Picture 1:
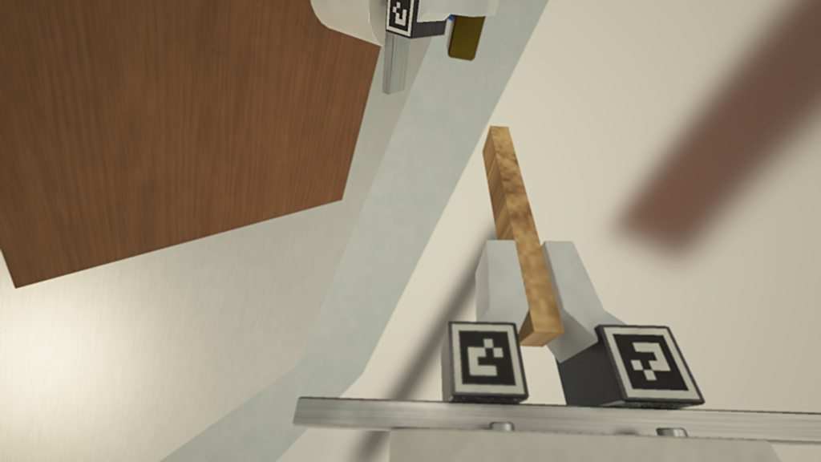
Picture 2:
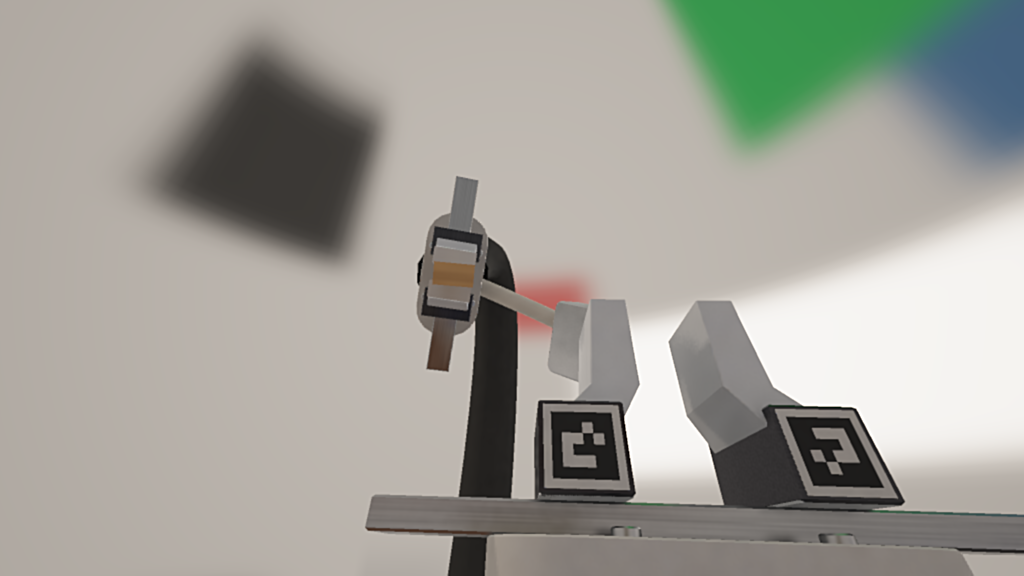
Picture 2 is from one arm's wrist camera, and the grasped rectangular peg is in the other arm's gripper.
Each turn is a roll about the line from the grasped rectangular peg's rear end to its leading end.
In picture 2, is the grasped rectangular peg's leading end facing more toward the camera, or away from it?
Toward
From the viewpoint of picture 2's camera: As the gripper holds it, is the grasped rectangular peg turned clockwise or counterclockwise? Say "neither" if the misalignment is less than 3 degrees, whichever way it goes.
Counterclockwise
